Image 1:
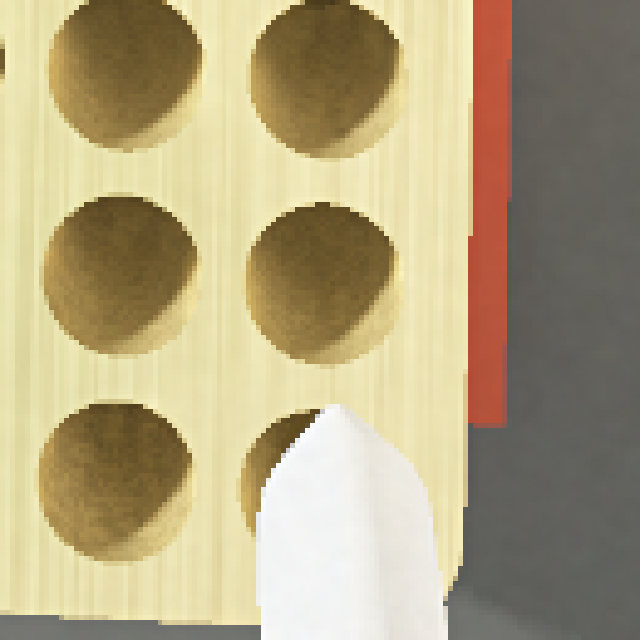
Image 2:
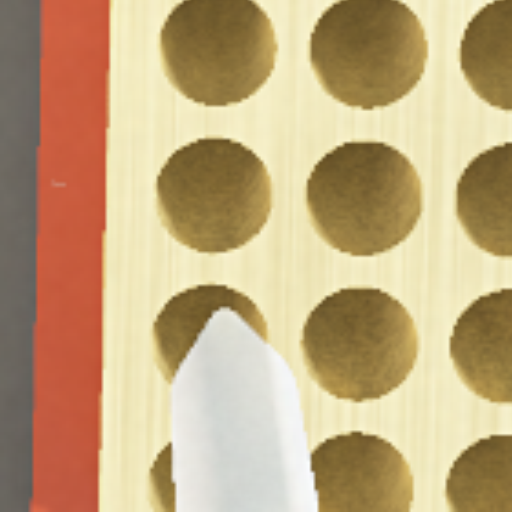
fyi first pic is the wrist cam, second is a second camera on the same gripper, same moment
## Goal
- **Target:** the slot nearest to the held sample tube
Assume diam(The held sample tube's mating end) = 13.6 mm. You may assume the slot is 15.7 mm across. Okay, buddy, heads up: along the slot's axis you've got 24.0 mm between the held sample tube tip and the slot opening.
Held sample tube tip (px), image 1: (338, 424)
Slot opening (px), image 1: (323, 284)
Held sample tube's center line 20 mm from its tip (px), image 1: (350, 588)
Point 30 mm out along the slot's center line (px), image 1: (338, 479)
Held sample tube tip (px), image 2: (225, 323)
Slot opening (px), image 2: (213, 195)
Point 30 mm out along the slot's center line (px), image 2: (231, 351)
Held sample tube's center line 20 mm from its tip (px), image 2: (240, 454)
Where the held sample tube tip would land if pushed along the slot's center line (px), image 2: (211, 201)
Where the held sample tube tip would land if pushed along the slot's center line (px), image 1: (326, 275)
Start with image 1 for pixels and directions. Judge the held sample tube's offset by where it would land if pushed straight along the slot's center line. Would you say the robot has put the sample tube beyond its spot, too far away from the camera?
No
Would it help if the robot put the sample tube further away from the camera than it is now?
Yes
